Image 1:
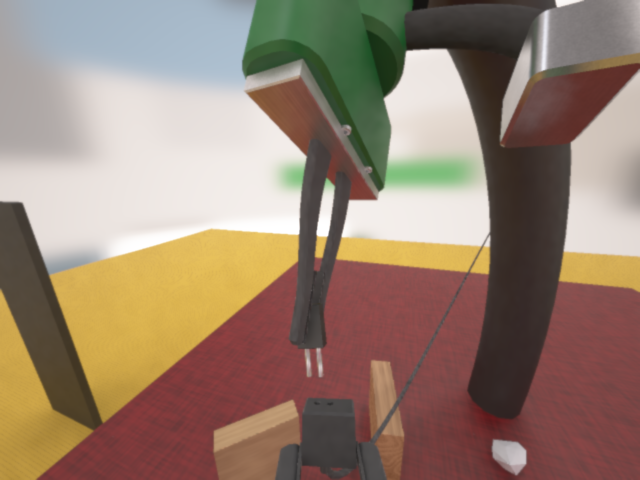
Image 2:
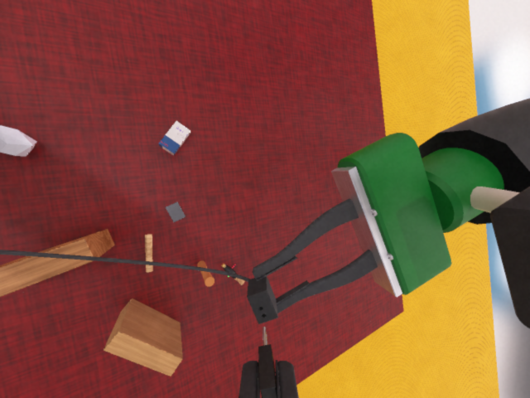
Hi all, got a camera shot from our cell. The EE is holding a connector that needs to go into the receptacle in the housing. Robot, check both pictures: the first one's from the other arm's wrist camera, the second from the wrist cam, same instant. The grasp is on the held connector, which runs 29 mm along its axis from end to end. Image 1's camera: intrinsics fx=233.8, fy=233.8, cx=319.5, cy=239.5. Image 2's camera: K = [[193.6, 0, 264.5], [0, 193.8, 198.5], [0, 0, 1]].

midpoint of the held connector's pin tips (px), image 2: [264, 331]
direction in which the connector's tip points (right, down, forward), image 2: [-0.08, -0.27, 0.96]

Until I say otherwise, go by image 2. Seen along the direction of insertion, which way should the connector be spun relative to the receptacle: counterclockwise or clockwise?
It should be spun counterclockwise.

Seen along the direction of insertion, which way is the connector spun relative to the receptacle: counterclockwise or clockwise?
It's spun clockwise.
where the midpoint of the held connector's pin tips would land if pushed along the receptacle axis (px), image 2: [264, 317]
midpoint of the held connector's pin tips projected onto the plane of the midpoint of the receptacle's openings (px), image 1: [315, 402]

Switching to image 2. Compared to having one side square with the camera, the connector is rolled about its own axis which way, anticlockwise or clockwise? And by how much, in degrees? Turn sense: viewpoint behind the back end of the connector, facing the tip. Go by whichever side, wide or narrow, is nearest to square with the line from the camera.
5 degrees anticlockwise
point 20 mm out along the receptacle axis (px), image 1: [323, 350]
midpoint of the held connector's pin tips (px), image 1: [315, 375]
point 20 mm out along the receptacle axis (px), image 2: [262, 343]
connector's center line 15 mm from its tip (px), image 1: [311, 337]

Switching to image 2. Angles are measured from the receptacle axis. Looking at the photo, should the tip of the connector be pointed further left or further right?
It should be pointed further right.
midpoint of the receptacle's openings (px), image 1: [323, 403]

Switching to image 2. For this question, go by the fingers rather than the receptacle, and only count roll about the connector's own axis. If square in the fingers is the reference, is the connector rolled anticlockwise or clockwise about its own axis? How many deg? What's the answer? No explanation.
9 degrees anticlockwise
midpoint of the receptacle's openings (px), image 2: [262, 312]
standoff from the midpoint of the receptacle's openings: 10.0 mm

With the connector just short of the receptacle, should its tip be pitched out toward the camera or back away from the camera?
Back away from the camera

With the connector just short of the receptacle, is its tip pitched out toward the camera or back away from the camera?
Out toward the camera

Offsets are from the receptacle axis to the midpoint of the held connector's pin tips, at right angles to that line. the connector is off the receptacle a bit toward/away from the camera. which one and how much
away, 3.4 mm

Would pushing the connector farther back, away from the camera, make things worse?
Yes

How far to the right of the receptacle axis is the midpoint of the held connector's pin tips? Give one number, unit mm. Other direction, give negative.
0.9

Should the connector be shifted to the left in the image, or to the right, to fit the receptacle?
It should be shifted to the left.
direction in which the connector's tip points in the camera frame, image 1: [0.10, 0.98, -0.18]

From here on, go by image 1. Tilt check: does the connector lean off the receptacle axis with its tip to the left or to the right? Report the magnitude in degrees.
6 degrees right
